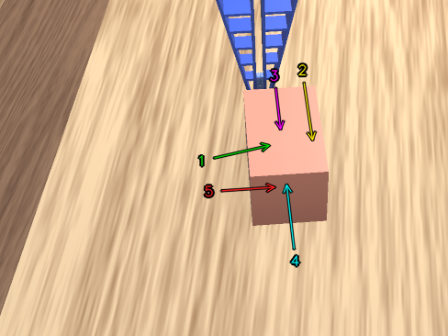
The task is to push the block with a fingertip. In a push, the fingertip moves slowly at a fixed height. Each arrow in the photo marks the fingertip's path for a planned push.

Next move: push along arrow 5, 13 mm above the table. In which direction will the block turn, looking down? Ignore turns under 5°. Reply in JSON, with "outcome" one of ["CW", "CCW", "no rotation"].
{"outcome": "CCW"}

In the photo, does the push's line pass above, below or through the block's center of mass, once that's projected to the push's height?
Below it

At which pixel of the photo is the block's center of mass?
(284, 154)

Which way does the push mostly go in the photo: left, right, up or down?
right

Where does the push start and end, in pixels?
From (221, 190) to (274, 187)
